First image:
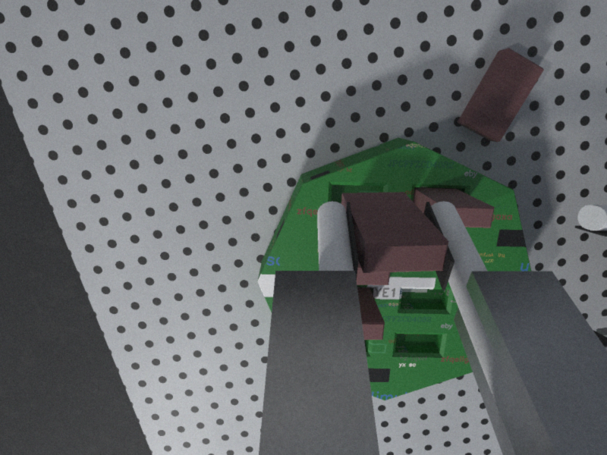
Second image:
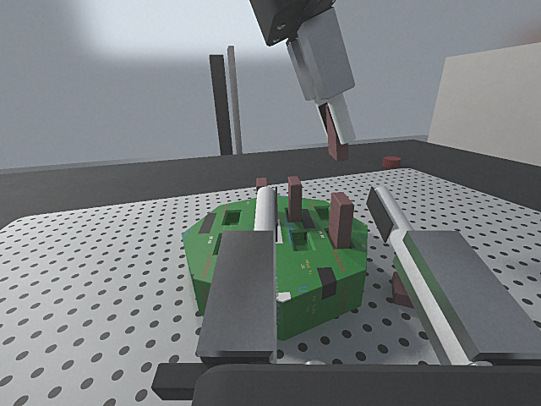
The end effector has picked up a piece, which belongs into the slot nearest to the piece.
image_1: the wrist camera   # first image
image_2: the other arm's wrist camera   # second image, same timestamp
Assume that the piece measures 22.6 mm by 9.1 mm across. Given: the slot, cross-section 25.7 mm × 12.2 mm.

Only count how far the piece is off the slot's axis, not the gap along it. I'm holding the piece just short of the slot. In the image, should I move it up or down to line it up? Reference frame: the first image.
down

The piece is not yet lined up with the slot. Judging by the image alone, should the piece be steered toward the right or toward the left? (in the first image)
Toward the right

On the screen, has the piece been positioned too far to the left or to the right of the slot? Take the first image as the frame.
It has been positioned too far to the left.

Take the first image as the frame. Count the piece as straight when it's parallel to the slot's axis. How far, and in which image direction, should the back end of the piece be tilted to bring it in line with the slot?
2° to the left

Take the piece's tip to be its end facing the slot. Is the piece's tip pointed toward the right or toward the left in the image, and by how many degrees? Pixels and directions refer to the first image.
Toward the left, 2°

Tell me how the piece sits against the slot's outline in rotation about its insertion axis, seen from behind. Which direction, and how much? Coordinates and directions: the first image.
Counterclockwise, 2 degrees

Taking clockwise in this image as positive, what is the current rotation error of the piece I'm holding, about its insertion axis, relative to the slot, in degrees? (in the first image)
-2°

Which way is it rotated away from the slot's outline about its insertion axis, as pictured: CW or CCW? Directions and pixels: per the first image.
CCW

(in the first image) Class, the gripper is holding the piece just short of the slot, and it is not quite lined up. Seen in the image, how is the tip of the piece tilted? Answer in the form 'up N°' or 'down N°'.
up 8°

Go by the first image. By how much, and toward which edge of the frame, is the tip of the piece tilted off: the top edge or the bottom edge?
8° toward the top edge
